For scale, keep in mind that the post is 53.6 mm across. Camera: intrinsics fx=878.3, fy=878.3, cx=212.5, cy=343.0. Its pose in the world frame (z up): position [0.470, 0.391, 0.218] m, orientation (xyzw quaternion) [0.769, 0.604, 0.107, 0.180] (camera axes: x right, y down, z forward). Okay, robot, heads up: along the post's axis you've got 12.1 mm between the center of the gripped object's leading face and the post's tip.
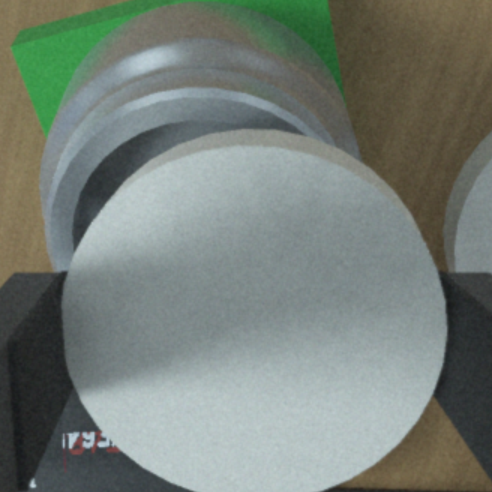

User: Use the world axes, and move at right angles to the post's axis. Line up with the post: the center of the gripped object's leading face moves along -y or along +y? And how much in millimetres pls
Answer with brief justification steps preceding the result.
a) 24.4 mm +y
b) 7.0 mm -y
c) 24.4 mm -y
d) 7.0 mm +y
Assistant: Move right ≈ -8.5 mm, along [0.22, 0.97, -0.05]
Move to the far side ≈ -5.5 mm, along [0.95, -0.22, -0.21]
y: -8.5 × 0.97 + -5.5 × -0.22 = -7.0 mm
Final answer: b
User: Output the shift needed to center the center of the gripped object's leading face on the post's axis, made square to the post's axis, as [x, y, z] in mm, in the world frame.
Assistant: [-7.1, -7.1, 1.5]
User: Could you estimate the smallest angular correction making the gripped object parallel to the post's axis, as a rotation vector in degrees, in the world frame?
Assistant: [-2, 12, 0]
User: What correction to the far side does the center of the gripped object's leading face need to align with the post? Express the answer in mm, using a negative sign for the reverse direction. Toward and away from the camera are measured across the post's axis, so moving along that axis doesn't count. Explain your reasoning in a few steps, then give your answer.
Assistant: Leading end at (253, 307), post at (201, 243)
Gap along the axis ≈ 12.1 mm
Pushed straight on, it lands at (251, 269)
Its miss has a component of 27.7 px to the far side
Scale that way ≈ 5.02 px/mm
Offset = 27.7 / 5.02 = 5.5 mm
Final answer: -5.5
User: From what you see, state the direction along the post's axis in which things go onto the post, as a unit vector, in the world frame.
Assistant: [-0.21, 0.00, -0.98]
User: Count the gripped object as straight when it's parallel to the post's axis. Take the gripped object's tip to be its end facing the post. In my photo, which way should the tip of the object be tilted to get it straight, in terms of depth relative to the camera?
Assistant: Toward the camera
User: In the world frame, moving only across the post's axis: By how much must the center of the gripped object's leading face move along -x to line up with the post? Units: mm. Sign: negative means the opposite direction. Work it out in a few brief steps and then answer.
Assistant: Move right ≈ -8.5 mm, along [0.22, 0.97, -0.05]
Move to the far side ≈ -5.5 mm, along [0.95, -0.22, -0.21]
x: -8.5 × 0.22 + -5.5 × 0.95 = -7.1 mm
Final answer: +7.1
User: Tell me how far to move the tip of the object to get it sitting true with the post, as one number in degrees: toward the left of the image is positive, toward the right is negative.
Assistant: 5°
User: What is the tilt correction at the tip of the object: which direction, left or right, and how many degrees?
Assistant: Left, 5°
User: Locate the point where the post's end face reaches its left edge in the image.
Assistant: (51, 247)
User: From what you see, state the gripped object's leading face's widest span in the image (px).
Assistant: 355 px
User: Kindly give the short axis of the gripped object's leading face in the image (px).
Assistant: 328 px
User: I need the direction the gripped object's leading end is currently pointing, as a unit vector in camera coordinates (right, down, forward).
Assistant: [0.08, -0.41, 0.91]
